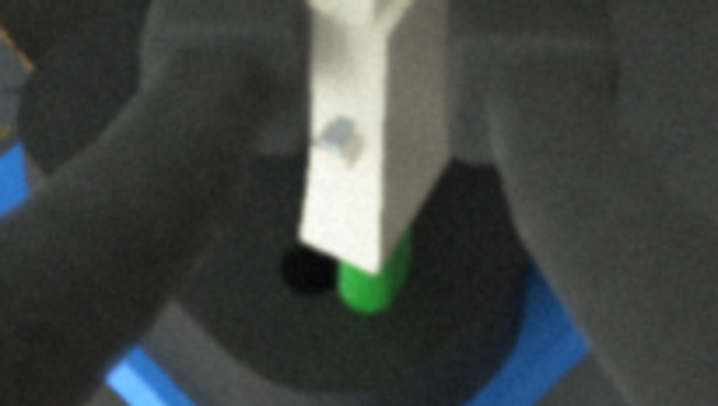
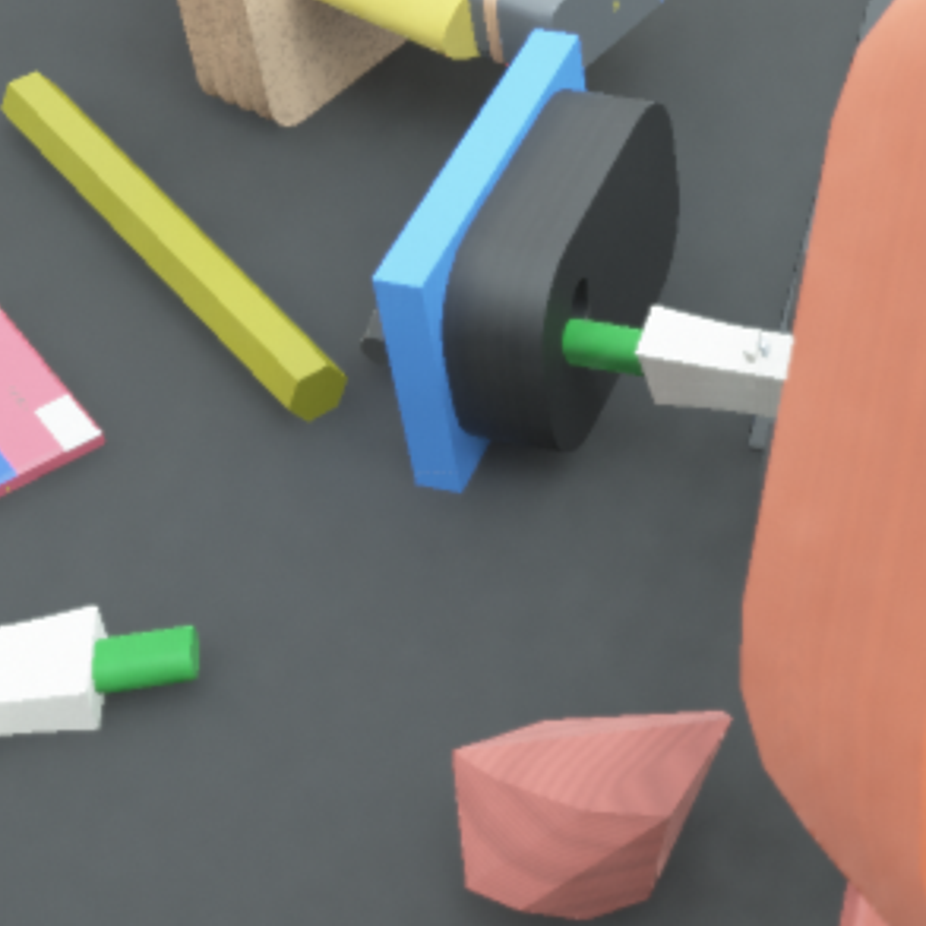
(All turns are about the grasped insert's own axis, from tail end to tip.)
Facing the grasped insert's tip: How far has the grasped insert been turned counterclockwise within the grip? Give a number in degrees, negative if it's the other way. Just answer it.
26
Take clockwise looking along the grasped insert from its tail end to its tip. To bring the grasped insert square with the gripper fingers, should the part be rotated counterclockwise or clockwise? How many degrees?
26 deg counterclockwise
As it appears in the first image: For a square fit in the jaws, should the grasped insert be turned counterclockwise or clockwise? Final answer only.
counterclockwise
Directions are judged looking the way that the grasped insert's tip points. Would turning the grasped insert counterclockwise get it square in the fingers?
yes
